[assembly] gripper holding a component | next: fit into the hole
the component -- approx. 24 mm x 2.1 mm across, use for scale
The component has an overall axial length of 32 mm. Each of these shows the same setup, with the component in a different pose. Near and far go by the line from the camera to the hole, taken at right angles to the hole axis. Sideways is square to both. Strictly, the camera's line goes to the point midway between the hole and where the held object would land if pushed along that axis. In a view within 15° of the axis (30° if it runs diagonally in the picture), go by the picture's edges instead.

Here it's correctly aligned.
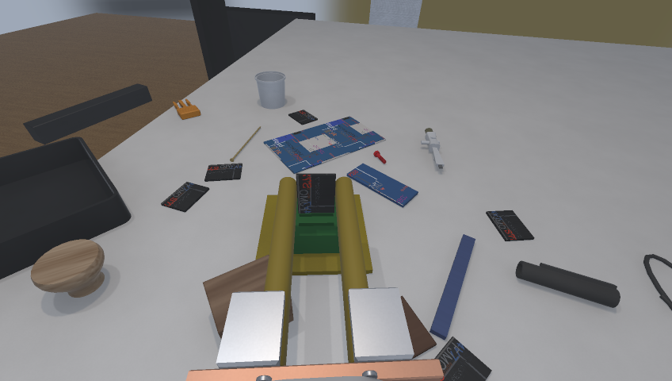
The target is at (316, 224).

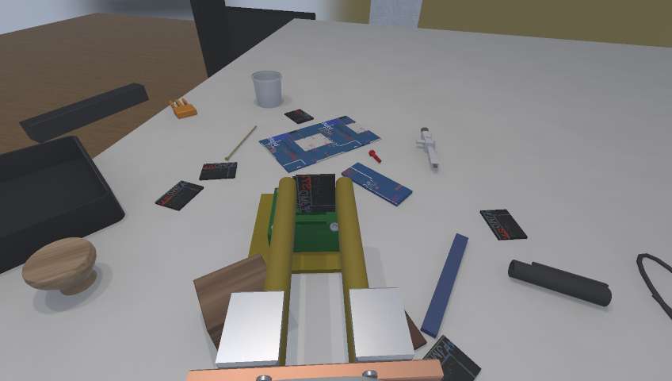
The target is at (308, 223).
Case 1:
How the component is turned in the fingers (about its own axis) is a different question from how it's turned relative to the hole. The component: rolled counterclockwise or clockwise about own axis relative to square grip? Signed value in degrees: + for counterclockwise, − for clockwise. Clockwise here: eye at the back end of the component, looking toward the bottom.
0
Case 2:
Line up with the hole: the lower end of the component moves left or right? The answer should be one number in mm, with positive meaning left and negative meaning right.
6
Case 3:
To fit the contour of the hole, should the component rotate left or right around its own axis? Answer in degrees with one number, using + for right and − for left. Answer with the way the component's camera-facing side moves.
0
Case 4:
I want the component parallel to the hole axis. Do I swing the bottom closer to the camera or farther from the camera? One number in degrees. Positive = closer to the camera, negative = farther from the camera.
3
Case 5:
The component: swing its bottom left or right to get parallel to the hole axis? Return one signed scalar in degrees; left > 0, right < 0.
2
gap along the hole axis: 11 mm

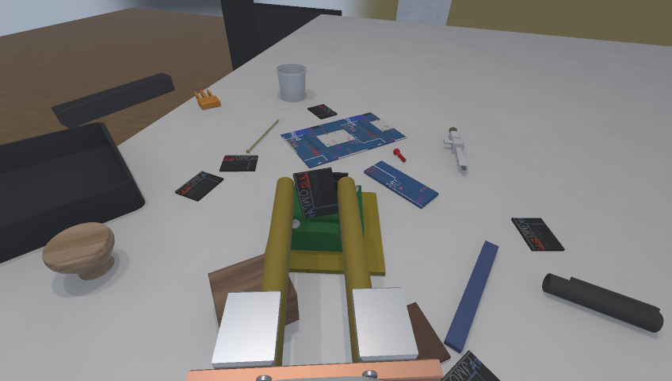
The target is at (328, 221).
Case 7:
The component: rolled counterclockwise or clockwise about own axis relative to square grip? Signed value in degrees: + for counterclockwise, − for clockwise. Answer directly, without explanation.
-1
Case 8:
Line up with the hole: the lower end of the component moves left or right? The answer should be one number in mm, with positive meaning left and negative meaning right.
-5
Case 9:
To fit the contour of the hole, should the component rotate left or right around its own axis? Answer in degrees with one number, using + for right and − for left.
-4
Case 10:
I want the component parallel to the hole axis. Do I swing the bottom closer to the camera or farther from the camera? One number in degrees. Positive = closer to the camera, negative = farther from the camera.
-15
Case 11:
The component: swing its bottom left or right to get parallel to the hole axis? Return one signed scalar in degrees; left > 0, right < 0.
11
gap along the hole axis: 5 mm

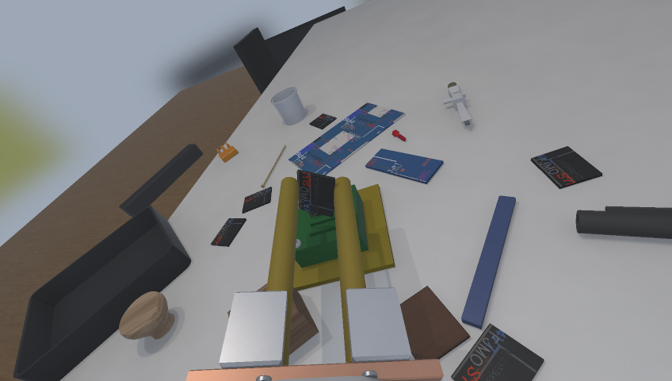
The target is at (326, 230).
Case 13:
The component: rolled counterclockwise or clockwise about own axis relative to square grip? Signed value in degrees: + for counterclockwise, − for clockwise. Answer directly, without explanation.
-21
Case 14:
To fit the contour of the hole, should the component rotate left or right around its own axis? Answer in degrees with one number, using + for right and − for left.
18
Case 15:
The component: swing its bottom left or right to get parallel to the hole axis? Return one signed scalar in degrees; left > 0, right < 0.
-22
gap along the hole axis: 14 mm

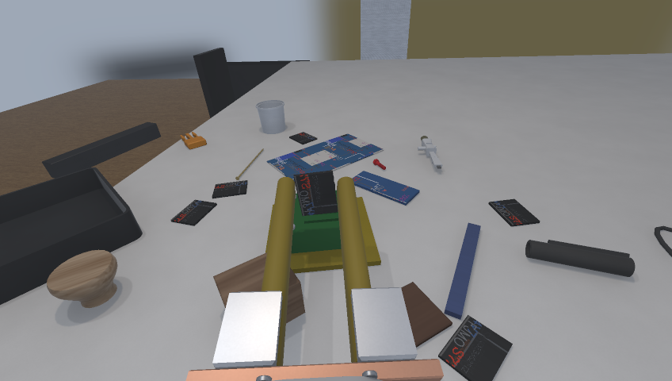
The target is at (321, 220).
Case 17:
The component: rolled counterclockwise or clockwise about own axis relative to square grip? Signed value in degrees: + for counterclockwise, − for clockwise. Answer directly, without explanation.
0
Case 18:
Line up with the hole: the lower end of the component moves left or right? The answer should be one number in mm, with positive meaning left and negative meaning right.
0
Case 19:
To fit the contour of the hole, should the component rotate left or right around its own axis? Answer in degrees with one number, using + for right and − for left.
2
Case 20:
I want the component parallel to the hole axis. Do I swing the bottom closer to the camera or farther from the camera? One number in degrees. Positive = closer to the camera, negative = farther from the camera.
3
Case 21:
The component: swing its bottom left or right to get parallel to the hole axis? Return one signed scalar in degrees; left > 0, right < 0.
4
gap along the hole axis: 13 mm
